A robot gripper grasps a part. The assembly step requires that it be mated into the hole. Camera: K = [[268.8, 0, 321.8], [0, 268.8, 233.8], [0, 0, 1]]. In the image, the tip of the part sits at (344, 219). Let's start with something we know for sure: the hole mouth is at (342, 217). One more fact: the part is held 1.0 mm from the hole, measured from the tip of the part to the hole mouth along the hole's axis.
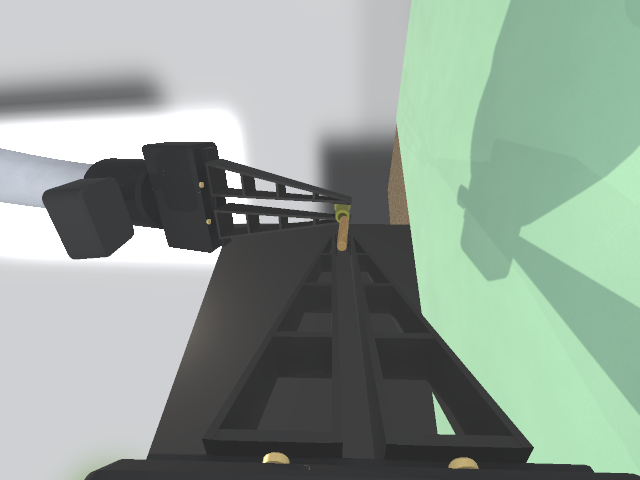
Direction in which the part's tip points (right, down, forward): [0.11, -0.40, 0.91]
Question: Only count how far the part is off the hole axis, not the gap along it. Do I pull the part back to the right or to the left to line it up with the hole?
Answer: left
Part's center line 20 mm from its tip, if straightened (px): (344, 230)
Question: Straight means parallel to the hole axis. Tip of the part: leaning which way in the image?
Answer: Right
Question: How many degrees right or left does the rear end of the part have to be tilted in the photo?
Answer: 3° right.
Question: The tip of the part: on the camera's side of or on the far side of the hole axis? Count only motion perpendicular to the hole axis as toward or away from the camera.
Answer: Far side
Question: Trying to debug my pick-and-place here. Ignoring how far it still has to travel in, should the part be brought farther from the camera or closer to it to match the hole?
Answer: Closer
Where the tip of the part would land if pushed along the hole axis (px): (344, 219)
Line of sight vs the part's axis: 21°
